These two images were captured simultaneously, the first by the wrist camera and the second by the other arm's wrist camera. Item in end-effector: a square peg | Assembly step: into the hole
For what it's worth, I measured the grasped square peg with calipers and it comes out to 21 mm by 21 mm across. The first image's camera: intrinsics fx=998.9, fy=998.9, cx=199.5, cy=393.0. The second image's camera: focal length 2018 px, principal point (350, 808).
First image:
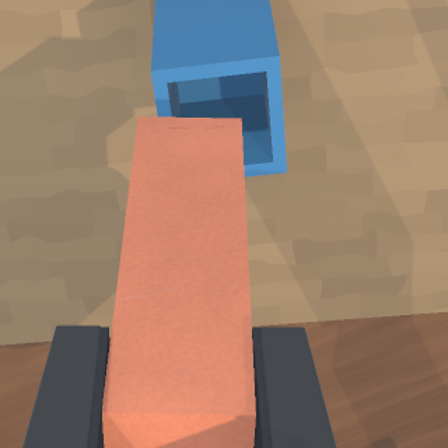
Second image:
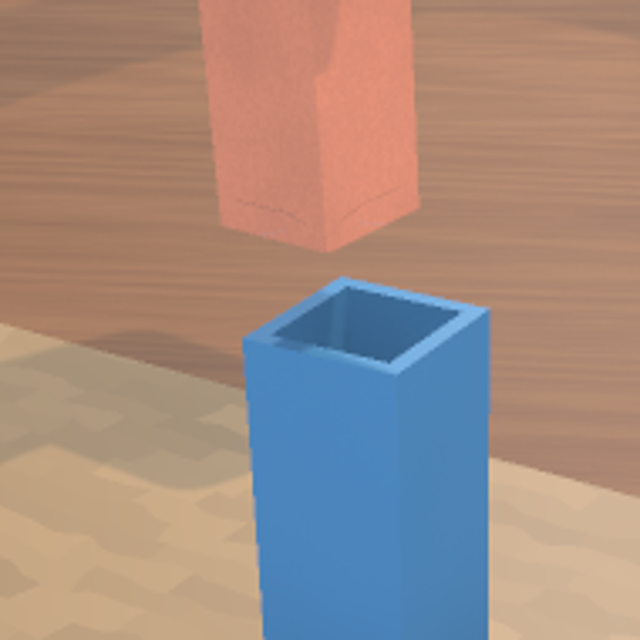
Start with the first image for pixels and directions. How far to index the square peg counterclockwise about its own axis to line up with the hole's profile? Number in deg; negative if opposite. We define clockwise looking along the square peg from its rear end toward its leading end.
7.5

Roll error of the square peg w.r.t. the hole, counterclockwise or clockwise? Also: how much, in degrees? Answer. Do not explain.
Clockwise, 7.5°

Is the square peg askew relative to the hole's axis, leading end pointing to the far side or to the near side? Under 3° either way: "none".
none

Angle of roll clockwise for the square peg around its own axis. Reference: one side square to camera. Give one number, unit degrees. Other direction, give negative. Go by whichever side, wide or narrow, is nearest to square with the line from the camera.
-1.3

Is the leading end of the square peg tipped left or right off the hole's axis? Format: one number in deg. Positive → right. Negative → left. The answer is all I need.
1.2

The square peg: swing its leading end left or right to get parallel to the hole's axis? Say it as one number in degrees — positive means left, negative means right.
1.2

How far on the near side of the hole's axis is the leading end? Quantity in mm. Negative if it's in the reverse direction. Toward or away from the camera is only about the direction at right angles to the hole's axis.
-1

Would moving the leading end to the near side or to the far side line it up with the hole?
Near side
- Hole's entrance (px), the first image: (221, 123)
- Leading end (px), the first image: (189, 164)
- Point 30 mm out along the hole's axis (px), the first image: (225, 191)
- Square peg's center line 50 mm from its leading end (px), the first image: (184, 307)
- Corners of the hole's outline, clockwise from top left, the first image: (166, 82), (266, 71), (273, 162), (179, 172)
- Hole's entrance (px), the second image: (367, 323)
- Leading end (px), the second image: (320, 217)
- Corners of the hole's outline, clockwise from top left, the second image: (270, 335), (346, 286), (463, 312), (389, 363)
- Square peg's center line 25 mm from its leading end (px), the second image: (308, 44)
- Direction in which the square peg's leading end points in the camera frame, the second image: [0.06, 0.80, 0.59]
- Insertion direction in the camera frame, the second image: [0.03, 0.80, 0.60]
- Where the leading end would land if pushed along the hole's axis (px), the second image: (324, 316)
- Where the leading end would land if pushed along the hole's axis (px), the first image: (189, 130)
